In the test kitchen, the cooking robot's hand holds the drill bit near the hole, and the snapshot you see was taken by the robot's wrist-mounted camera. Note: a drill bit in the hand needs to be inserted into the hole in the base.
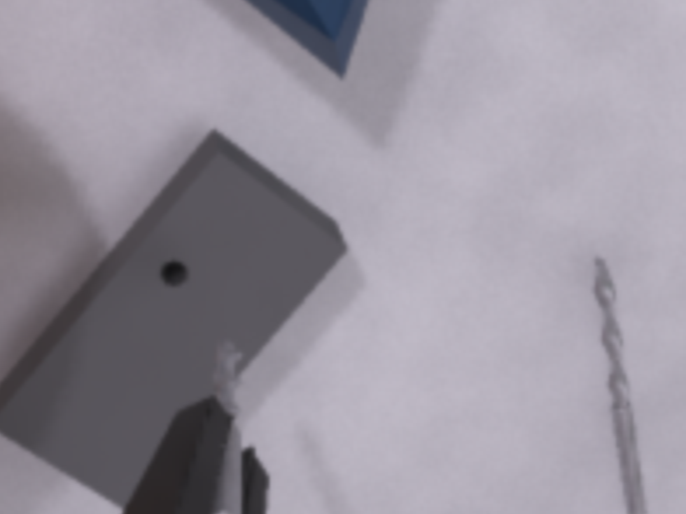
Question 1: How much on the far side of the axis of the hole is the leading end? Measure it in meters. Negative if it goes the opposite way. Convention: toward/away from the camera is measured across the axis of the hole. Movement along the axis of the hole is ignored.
0.002
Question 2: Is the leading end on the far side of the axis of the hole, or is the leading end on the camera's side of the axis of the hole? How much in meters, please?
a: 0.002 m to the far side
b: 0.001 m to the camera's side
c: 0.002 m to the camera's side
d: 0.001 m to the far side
a
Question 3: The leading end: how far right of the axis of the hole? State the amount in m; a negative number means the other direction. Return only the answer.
0.007
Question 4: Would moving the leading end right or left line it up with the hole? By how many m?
Left, 0.007 m
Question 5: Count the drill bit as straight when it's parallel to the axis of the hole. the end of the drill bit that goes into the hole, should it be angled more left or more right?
left
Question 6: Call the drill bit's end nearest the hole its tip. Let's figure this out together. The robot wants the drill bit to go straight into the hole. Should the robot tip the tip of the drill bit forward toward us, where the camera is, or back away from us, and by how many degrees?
Forward toward us, 2 degrees.
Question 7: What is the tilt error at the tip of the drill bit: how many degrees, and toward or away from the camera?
2° away from the camera
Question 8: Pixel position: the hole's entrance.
(174, 273)
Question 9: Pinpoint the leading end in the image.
(228, 348)
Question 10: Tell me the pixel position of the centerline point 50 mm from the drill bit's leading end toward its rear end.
(224, 503)
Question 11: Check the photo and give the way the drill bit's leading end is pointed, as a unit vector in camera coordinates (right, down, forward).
[-0.16, -0.30, 0.94]
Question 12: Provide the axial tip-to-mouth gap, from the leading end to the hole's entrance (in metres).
0.029 m
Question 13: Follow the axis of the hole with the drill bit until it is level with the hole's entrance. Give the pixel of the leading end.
(217, 281)
